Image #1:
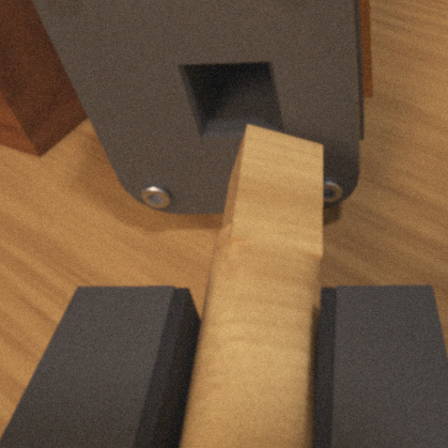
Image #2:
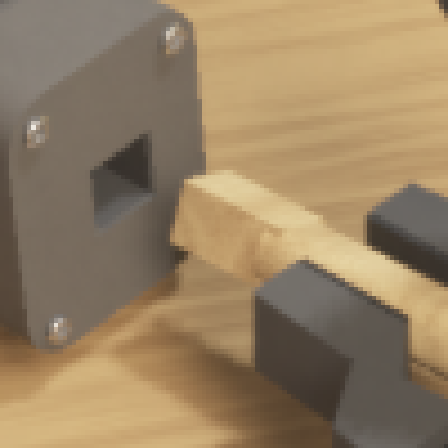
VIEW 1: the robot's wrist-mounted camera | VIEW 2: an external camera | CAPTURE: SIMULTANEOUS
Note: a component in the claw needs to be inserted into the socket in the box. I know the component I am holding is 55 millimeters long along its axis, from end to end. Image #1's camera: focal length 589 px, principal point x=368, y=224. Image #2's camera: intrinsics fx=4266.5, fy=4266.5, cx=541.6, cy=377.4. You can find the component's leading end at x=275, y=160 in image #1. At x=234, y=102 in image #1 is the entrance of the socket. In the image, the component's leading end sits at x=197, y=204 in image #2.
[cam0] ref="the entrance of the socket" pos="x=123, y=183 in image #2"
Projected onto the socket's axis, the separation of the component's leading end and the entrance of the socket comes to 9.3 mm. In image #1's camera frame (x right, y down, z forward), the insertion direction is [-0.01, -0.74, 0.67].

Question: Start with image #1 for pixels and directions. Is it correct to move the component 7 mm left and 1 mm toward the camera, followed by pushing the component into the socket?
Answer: Not yet. Twist the component 24° counterclockwise, as seen from its rear end. Then make that move, and push it straight in.

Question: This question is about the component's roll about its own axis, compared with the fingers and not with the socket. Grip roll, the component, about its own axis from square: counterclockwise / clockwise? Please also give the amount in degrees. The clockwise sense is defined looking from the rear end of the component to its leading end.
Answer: 22° clockwise
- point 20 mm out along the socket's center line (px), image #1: x=211, y=199
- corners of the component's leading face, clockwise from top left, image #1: x=248, y=124, x=320, y=144, x=299, y=192, x=232, y=176
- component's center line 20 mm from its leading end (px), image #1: x=265, y=275
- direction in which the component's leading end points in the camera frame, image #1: [-0.05, -0.74, 0.67]
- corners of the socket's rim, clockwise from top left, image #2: x=92, y=172, x=147, y=134, x=153, y=194, x=99, y=232
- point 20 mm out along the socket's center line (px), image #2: x=218, y=237
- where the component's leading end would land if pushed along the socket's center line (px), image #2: x=154, y=180
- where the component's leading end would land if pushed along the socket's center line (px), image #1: x=281, y=119

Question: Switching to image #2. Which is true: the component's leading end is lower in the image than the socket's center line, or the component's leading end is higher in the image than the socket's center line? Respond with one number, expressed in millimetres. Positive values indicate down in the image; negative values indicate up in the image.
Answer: -3

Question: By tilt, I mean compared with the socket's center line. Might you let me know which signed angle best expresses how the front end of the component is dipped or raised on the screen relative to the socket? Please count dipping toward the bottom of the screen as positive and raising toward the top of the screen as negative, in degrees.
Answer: +2°

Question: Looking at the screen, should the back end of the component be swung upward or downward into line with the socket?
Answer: downward
